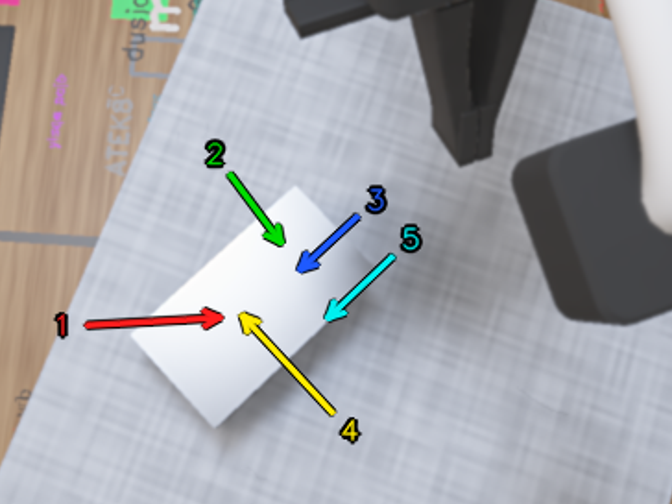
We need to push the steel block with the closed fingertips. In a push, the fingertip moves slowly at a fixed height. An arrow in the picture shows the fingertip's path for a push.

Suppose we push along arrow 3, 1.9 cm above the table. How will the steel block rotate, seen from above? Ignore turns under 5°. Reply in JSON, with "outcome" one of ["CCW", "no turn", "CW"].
{"outcome": "no turn"}
